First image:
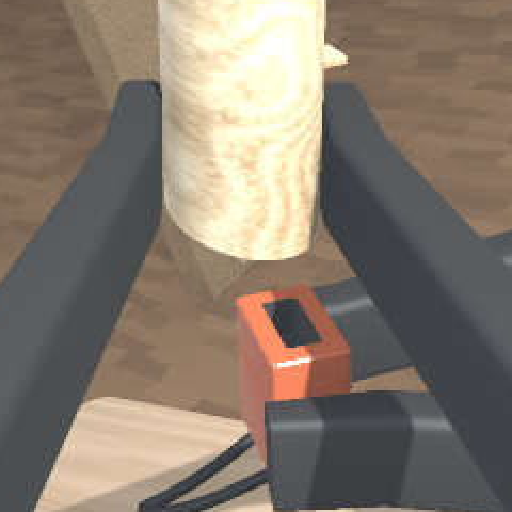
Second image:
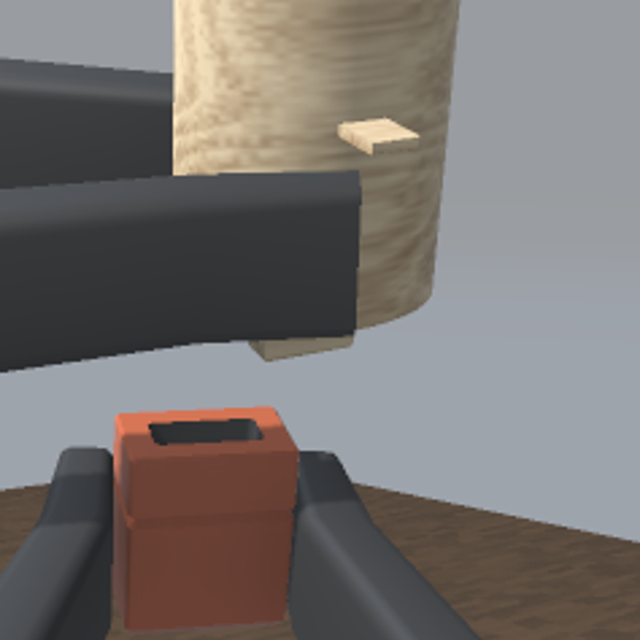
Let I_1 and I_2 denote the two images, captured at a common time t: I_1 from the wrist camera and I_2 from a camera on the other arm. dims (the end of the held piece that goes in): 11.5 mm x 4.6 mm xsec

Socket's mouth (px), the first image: (291, 322)
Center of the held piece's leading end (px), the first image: (239, 243)
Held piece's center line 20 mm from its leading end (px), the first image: (239, 130)
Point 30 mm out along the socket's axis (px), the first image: (287, 145)
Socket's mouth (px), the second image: (205, 431)
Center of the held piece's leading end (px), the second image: (300, 347)
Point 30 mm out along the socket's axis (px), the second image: (219, 177)
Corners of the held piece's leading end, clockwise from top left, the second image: (249, 347), (333, 332), (351, 346), (266, 362)
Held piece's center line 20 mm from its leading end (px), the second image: (309, 181)
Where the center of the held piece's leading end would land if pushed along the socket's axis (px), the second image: (295, 410)
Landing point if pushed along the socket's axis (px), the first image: (241, 287)
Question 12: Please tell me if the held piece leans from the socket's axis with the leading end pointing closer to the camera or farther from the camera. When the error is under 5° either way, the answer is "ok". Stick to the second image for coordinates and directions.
ok
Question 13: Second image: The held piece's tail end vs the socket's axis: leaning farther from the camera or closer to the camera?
Closer
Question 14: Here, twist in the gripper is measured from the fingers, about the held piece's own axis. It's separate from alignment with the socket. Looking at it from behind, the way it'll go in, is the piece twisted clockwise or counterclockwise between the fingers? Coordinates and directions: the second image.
counterclockwise
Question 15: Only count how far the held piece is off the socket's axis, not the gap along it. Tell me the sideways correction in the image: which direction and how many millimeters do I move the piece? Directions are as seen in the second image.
Left, 10.2 mm
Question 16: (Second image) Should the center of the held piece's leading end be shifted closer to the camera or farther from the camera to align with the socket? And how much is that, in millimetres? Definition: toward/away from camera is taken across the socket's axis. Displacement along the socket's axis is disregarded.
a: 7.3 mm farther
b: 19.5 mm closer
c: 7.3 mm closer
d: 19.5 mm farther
c
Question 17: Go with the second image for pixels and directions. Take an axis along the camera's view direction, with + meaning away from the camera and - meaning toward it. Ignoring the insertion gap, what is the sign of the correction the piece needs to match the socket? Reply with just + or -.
-
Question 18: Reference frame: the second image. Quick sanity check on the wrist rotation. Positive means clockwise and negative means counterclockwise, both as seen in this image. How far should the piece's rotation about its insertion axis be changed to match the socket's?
12°
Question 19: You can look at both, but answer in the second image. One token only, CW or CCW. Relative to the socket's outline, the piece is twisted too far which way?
CCW
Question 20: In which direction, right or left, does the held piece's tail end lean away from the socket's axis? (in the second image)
Left
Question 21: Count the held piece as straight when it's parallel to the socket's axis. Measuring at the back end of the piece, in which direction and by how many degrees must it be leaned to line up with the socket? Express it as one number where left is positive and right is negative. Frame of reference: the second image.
-2°
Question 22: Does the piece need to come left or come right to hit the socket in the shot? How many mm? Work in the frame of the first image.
Right, 7.6 mm
